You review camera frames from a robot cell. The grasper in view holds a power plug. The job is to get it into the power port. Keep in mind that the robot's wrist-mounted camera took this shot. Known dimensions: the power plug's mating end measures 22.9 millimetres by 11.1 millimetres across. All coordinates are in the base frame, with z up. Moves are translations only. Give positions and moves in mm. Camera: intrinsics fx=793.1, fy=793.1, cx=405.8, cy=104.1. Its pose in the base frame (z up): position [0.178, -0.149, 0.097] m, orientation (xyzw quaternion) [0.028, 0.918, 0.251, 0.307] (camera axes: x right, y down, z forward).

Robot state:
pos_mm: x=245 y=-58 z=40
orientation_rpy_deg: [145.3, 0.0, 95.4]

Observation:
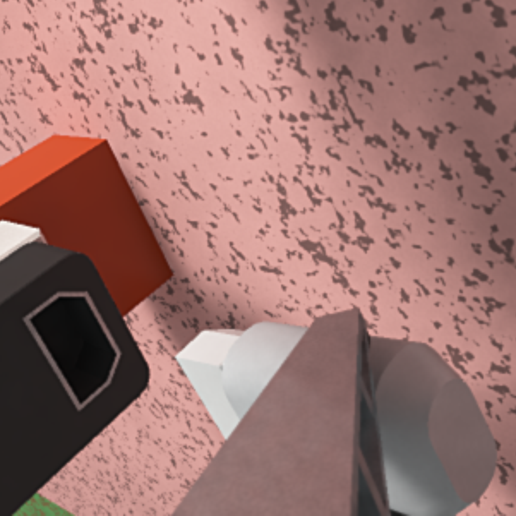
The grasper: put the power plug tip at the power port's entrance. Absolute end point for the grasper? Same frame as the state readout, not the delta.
x=289 y=-54 z=43
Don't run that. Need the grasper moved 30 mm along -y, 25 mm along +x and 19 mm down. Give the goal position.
x=270 y=-88 z=21
